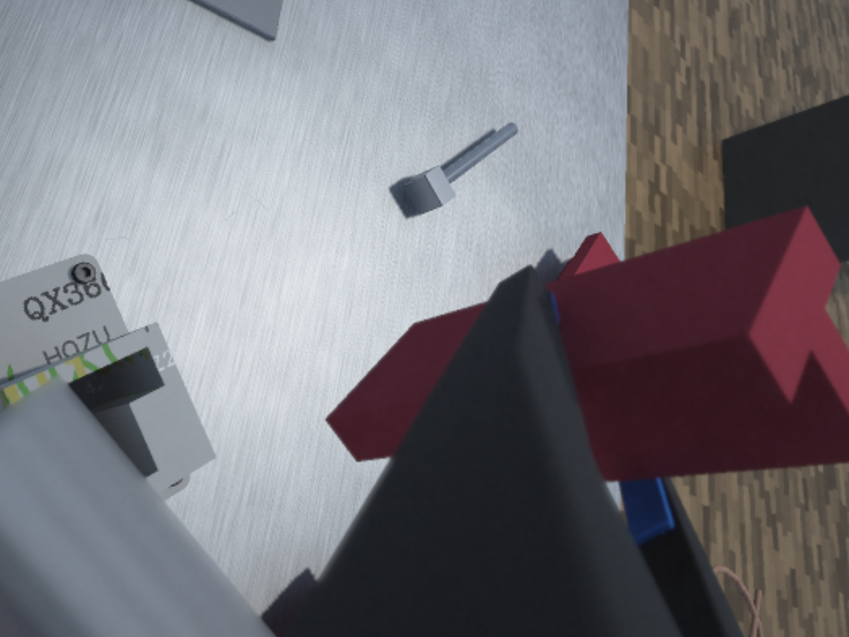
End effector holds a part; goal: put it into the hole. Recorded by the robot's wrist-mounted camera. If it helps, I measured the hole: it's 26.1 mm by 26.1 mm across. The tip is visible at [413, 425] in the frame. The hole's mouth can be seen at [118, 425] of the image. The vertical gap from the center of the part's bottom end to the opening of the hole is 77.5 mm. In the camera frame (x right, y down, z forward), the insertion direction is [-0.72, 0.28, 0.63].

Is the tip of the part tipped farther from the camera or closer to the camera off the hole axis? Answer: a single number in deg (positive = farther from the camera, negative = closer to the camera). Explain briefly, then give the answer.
Tip at [413, 425]
50 mm back along its center line: [643, 385]
If it were straight, that would be at [652, 387]
The difference has a component of 8.0 px closer to the camera
At about 4.16 px/mm, that's 8.0 / 4.16 = 1.9 mm
Its rear end leans asin(1.9 / 50) = 2° that way, so its tip points farther from the camera
=> +2
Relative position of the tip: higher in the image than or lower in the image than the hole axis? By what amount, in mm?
lower, 10.5 mm
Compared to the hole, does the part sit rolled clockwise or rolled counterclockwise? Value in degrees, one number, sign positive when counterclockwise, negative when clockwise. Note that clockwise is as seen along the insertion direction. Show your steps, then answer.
Across its tip, its midline runs from [372, 368] to [453, 479]
Matched to the hole, that would run from [383, 358] to [443, 491]
So it's rolled about 14° counterclockwise
=> +14
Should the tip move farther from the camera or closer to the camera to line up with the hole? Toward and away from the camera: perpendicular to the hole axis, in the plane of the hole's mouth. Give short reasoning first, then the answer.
Tip at [413, 425], hole at [118, 425]
Gap along the axis ≈ 77.5 mm
Pushed straight in, it lands at [195, 459]
Its miss has a component of 73.6 px farther from the camera
Scale that way ≈ 4.41 px/mm
Offset = 73.6 / 4.41 = 16.7 mm
=> closer
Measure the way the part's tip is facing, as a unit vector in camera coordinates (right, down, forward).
[-0.69, 0.29, 0.66]
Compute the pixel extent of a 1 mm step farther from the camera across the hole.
4.7
